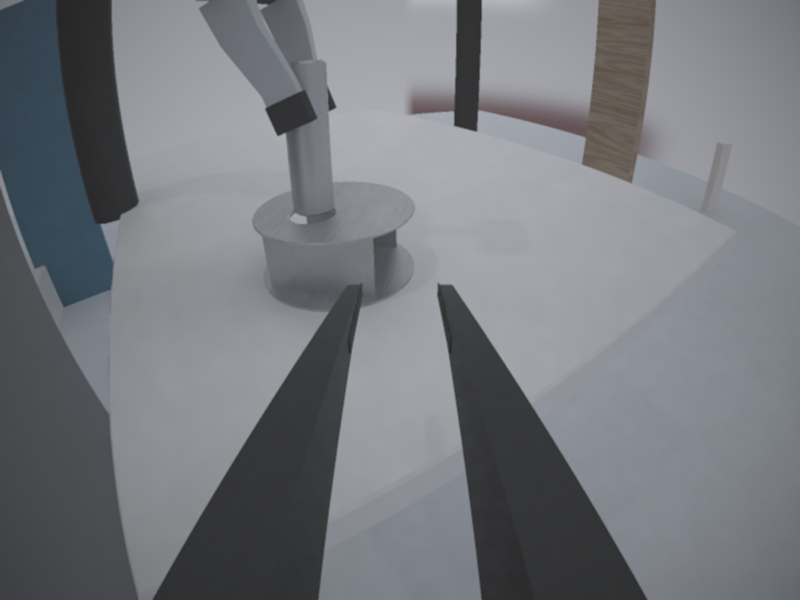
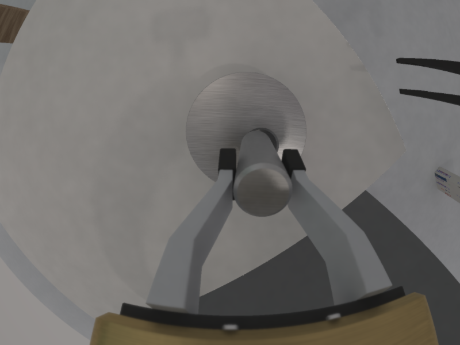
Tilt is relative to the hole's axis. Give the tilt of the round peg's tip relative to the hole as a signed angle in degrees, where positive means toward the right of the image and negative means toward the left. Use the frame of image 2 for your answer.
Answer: +2°
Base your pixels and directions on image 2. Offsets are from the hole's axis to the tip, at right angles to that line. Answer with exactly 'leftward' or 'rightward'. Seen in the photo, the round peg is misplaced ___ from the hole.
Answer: leftward
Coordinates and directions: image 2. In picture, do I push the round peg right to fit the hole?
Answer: Yes
